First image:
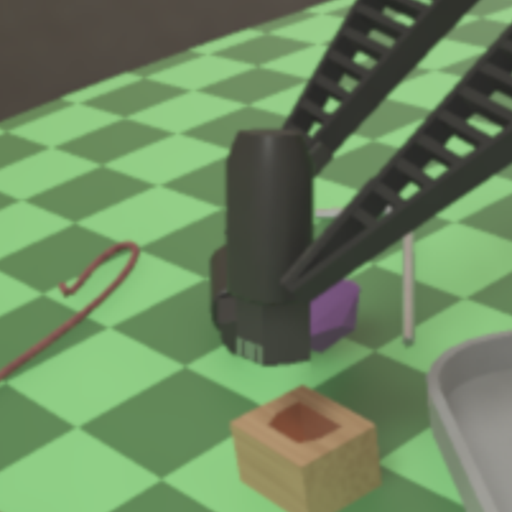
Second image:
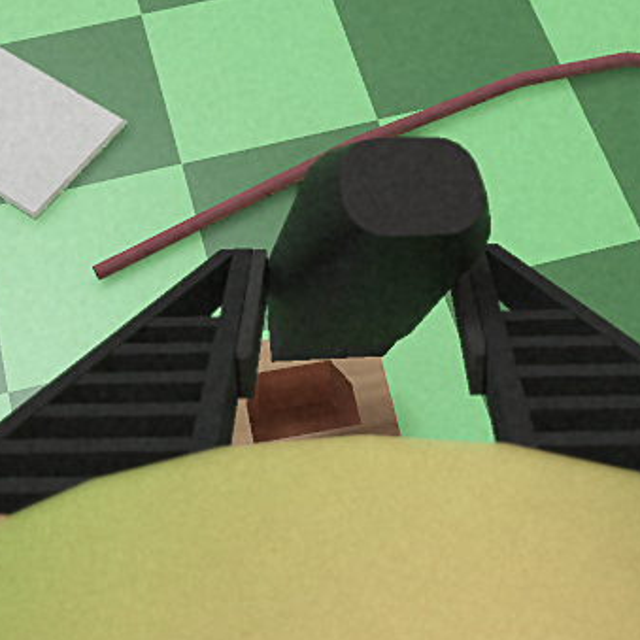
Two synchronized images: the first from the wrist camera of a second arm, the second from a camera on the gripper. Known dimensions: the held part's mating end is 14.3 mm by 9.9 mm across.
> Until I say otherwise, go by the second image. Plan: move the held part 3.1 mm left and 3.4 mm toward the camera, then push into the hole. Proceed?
No. Tilt the held part's top 10° left and 12° away from the camera, pivoting on its leading end. Twist it 4° counterclockwise, as seen from its top. Then make that move, and guide it straight in.
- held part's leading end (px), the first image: (270, 357)
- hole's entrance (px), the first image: (301, 423)
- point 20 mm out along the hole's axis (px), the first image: (290, 340)
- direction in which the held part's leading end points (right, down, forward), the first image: [-0.04, 0.94, 0.35]
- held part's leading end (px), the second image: (323, 321)
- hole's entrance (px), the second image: (300, 399)
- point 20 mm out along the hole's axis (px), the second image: (298, 329)
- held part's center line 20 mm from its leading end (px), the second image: (356, 270)
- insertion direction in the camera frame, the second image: [0.02, 0.53, 0.85]
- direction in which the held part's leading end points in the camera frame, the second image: [-0.16, 0.34, 0.93]
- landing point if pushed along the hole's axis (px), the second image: (323, 377)
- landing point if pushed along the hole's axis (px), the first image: (280, 422)
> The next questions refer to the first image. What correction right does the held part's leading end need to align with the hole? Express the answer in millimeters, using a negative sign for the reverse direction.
4.3
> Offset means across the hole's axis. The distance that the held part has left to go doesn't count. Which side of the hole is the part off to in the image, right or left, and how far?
Left, 4.3 mm
